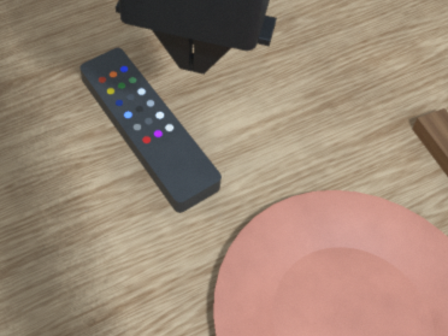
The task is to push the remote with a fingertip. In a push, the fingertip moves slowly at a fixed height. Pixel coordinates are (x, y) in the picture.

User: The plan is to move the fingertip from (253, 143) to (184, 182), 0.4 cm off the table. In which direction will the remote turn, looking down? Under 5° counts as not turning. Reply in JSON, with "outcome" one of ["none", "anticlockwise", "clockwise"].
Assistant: {"outcome": "clockwise"}
